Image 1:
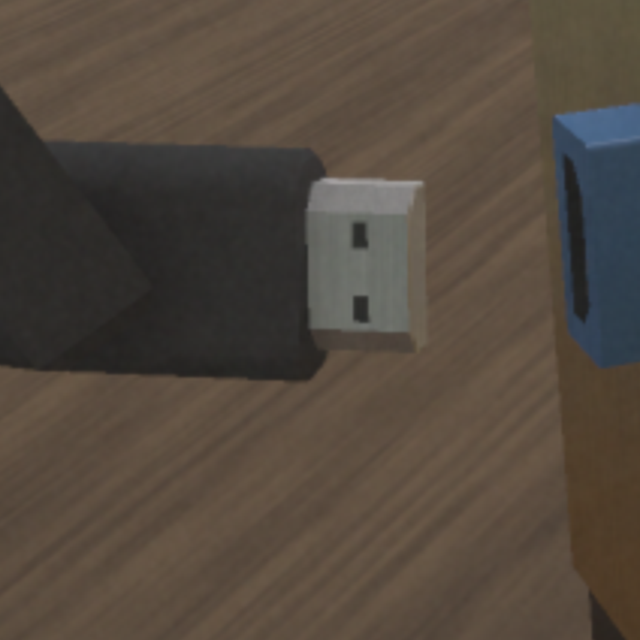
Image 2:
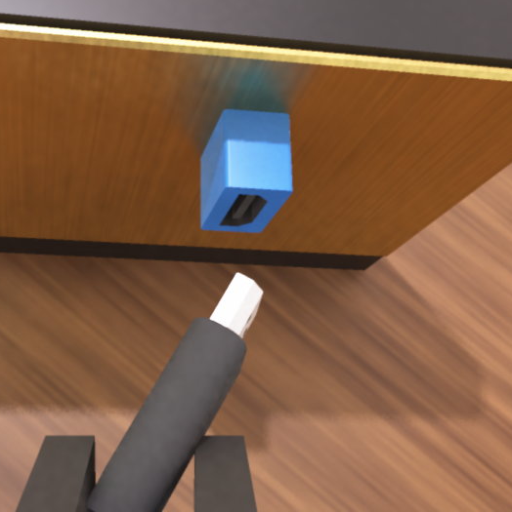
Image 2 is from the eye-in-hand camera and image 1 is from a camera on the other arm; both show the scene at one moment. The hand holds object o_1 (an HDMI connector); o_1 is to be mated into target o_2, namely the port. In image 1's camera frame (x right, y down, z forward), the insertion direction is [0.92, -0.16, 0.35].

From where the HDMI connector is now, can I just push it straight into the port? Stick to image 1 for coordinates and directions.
Not yet. Swing the HDMI connector's back end 11° down in the image and 29° closer to the camera, pivoting on its tip. Twist it 10° clockwise, as seen from its back end. Then guide it straight in.
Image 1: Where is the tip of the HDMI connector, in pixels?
(418, 269)
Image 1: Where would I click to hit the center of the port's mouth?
(576, 242)
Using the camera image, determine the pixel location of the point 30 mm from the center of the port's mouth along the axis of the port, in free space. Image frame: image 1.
(219, 299)
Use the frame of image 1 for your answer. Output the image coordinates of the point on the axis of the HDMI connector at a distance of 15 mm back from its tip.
(244, 262)
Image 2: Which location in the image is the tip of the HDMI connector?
(247, 295)
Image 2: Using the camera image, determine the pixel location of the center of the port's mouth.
(244, 211)
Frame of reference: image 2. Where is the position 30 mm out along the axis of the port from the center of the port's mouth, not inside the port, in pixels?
(248, 402)
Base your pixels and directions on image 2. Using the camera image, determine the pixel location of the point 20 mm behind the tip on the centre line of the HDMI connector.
(182, 407)
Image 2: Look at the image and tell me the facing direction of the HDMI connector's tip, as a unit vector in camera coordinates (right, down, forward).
[0.50, -0.78, 0.38]
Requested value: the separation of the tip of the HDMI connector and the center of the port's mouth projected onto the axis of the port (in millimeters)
14
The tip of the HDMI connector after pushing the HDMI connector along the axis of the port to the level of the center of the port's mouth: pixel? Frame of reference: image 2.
(245, 211)
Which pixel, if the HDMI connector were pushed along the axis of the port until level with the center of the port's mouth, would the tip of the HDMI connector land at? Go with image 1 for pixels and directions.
(577, 243)
